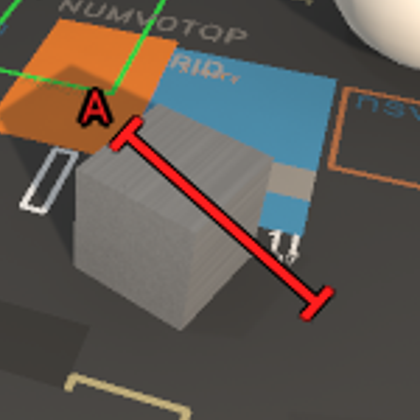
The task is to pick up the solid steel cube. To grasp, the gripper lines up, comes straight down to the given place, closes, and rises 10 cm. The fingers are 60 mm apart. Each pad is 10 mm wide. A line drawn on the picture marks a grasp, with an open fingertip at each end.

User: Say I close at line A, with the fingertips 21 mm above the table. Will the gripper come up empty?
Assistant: No
